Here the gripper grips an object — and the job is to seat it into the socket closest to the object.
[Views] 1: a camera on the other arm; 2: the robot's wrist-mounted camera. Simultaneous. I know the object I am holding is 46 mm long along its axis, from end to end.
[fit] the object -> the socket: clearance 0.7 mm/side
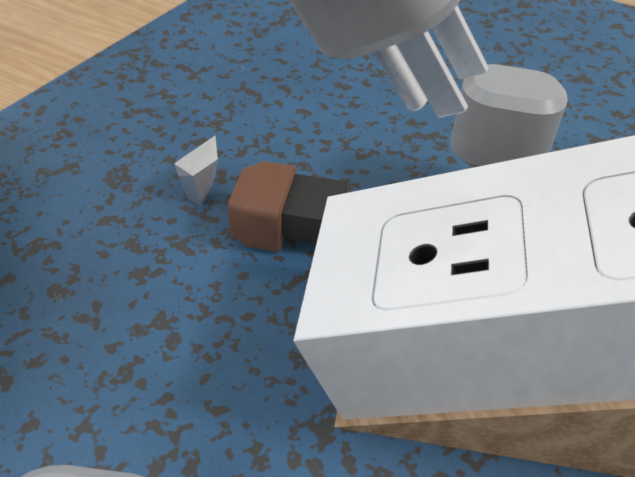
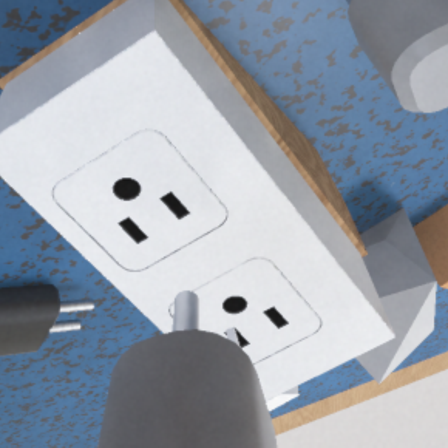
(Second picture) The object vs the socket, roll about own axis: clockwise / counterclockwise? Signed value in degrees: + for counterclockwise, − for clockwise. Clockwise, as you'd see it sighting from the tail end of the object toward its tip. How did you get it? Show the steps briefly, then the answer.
Across its tip, its midline runs from (159, 333) to (231, 317)
Matched to the socket, that would run from (165, 343) to (226, 307)
So it's rolled about 19° clockwise
Final answer: -19
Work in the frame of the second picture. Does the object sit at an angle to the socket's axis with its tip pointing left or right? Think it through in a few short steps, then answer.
Tip at (195, 325)
20 mm back along its center line: (194, 411)
If it were straight, that would be at (203, 428)
The difference has a component of 9.0 px left
At about 6.24 px/mm, that's 9.0 / 6.24 = 1.4 mm
Its tail end leans asin(1.4 / 20) = 4° that way, so its tip points right
Final answer: right
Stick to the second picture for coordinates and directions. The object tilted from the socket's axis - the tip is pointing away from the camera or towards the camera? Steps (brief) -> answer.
Tip at (195, 325)
20 mm back along its center line: (194, 411)
If it were straight, that would be at (203, 428)
The difference has a component of 15.3 px towards the camera
At about 4.05 px/mm, that's 15.3 / 4.05 = 3.8 mm
Its tail end leans asin(3.8 / 20) = 11° that way, so its tip points away from the camera
Final answer: away
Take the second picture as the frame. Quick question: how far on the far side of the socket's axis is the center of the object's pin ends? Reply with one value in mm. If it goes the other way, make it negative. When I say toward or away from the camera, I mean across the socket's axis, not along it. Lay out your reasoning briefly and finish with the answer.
The second picture: tip at (195, 325), socket at (141, 204)
The first picture: tip at (442, 99), socket at (447, 250)
Let g be the gap along the axis, d the offset away from the second picture's camera, and s the offset to the right in the second picture
s ≈ 11.0 mm
In the second picture it looks 22.3 mm out along the axis: 0.63 g + 0.78 d - 0.05 s = 22.3
In the first picture it looks 29.4 mm out along the axis: 0.74 g - 0.51 d + 0.44 s = 29.4
Solving: g = 34.3 mm, d = 1.6 mm
Final answer: 1.6
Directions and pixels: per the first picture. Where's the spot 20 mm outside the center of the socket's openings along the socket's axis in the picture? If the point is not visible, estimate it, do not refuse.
(424, 184)
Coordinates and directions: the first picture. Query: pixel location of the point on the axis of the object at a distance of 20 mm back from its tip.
(395, 15)
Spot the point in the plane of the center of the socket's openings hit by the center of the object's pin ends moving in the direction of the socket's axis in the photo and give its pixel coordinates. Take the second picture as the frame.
(186, 208)
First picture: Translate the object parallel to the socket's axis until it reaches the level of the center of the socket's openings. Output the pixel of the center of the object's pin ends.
(479, 221)
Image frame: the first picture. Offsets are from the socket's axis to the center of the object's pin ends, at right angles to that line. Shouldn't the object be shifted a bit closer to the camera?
Yes
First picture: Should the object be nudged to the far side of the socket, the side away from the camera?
No
